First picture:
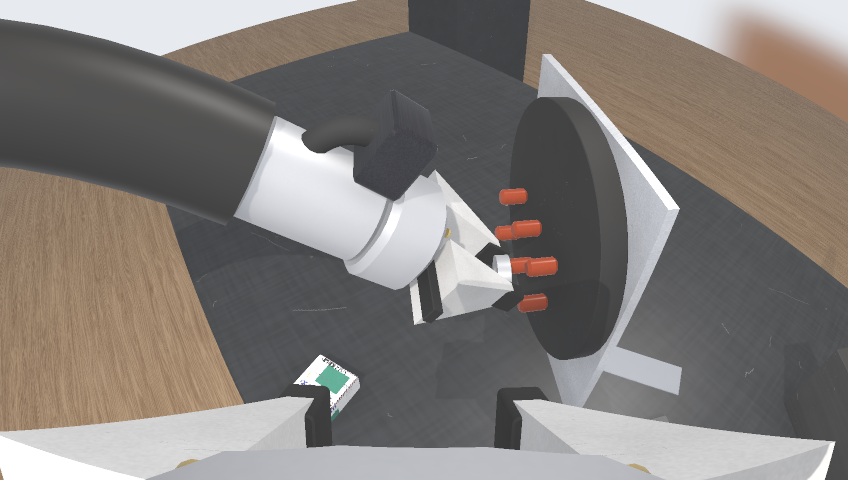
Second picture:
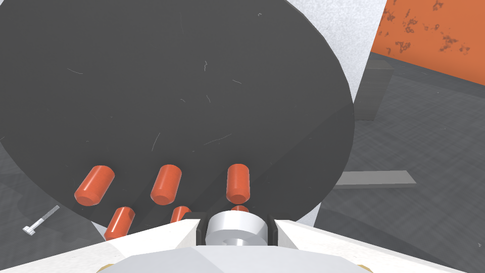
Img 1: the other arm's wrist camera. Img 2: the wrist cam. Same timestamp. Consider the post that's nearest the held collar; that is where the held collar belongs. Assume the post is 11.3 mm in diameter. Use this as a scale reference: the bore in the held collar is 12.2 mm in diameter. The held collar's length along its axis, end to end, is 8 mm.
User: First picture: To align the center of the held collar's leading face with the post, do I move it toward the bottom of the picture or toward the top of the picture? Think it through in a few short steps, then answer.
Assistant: Leading end at (508, 275), post at (526, 268)
Gap along the axis ≈ 11.0 mm
Pushed straight on, it lands at (525, 273)
Its miss has a component of 5.3 px toward the bottom of the picture
Scale that way ≈ 1.6 px/mm
Offset = 5.3 / 1.6 = 3.3 mm
So: up
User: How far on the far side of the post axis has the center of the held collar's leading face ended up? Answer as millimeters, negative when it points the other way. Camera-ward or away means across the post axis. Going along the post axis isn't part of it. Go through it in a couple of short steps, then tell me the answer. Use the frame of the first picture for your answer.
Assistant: The first picture: leading end at (508, 275), post at (526, 268)
The second picture: leading end at (238, 227), post at (238, 199)
Let g be the gap along the axis, d the offset away from the first picture's camera, and s the offset downward in the first picture
s ≈ 3.3 mm
In the first picture it looks 11.6 mm out along the axis: 0.96 g + 0.28 d = 11.6
In the second picture it looks 0.2 mm across the axis (right is positive): -0.64 d + 0.77 s = 0.2
Solving: g = 11.0 mm, d = 3.7 mm
So: 3.7
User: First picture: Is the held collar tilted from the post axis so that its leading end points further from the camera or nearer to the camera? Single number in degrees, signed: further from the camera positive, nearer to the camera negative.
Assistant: -5
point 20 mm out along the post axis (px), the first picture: (495, 271)
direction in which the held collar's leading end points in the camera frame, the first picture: [1.00, -0.04, -0.01]
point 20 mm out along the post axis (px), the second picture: (237, 241)
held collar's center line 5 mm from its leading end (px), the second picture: (236, 237)
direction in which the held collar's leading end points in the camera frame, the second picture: [0.09, -0.63, 0.77]
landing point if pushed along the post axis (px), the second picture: (238, 205)
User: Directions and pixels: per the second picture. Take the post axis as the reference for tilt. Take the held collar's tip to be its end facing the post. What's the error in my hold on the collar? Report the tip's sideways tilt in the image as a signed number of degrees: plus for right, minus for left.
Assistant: 5°
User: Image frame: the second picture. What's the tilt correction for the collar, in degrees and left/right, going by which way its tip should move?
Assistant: 5° left
